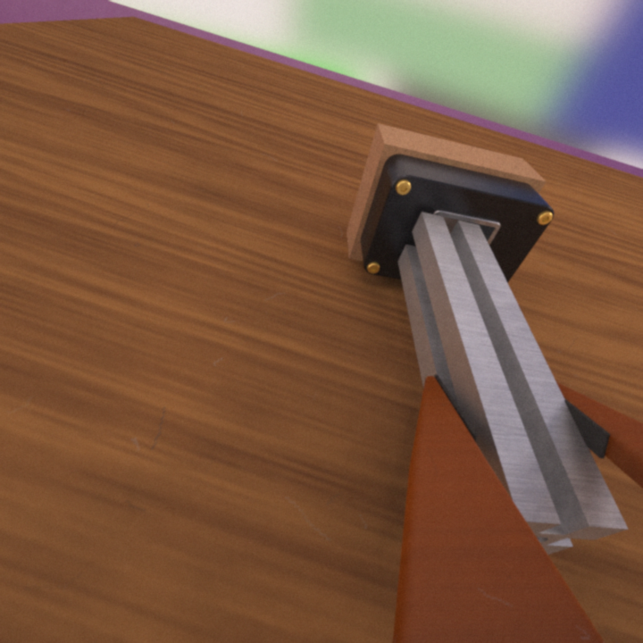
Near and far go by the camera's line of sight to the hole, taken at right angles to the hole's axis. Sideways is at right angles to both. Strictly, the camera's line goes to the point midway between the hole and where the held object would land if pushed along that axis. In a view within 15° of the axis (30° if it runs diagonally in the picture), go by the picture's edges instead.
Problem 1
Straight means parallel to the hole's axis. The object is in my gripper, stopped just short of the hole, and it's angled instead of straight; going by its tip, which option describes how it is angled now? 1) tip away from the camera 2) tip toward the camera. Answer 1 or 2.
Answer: 2
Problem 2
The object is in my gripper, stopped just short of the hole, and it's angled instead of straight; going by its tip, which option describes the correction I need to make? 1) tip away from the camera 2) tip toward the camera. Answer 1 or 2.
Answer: 1
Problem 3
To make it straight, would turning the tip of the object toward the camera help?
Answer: No
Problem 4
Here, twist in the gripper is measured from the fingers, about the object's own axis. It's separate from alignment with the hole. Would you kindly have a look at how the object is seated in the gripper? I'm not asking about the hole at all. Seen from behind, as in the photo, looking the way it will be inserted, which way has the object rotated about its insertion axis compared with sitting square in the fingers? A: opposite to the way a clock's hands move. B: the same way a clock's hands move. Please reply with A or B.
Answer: B
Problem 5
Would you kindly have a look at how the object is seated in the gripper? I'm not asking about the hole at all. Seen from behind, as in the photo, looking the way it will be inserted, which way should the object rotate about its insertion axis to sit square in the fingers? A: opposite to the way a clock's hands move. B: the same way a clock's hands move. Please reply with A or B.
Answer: A
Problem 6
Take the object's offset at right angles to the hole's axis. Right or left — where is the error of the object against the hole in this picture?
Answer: Left
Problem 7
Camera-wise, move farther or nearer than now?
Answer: Farther
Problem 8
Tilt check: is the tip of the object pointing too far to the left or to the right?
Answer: right
